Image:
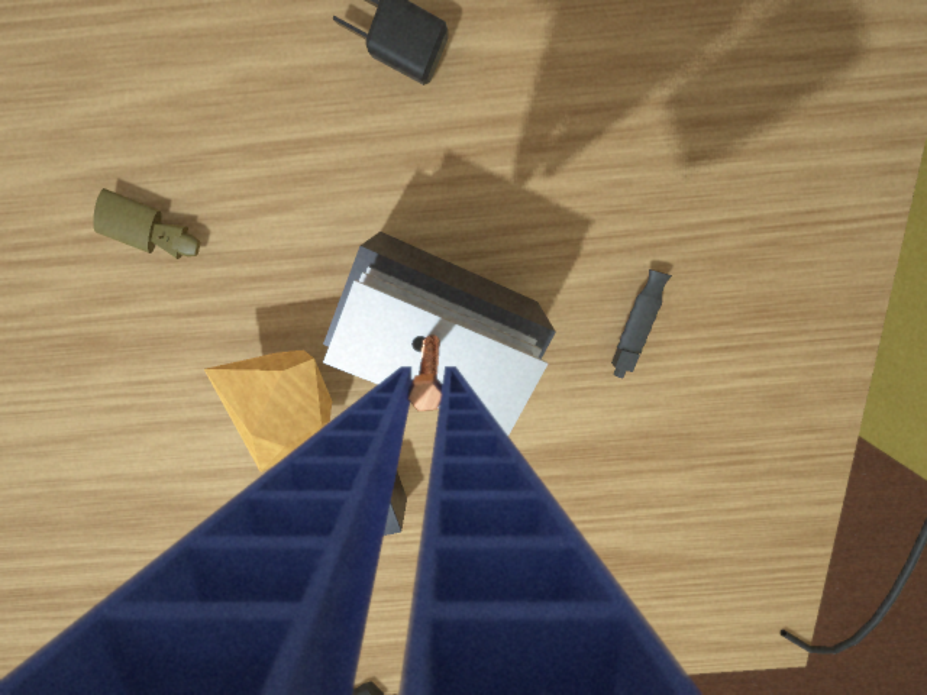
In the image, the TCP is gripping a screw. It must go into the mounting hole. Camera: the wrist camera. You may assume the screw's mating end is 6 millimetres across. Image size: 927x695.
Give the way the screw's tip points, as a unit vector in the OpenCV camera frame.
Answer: [-0.02, -0.38, 0.93]
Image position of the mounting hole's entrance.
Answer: (420, 344)
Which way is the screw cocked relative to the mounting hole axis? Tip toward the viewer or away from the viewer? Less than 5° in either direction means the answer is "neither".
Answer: neither
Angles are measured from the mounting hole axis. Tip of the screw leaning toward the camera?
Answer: Yes
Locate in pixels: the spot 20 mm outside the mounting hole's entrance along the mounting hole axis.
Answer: (415, 365)
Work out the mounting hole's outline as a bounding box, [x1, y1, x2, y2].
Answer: [411, 335, 429, 352]
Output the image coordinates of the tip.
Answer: (432, 341)
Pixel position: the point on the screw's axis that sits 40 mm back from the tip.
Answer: (425, 393)
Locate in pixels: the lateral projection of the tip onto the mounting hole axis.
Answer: (420, 344)
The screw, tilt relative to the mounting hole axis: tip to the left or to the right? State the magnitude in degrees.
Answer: Left, 1°
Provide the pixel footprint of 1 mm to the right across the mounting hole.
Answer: 2.8
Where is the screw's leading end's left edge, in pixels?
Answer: (424, 340)
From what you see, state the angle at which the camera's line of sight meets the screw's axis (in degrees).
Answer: 22°
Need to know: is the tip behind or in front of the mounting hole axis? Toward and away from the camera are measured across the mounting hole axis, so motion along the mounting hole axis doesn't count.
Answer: In front
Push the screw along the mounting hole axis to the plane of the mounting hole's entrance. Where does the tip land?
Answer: (432, 341)
